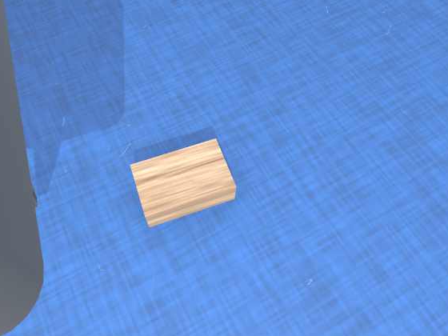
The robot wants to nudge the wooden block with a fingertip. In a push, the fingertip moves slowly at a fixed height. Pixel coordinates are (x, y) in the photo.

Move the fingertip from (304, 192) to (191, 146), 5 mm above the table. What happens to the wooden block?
It slides, and turns counterclockwise by about 30° (seen from above).
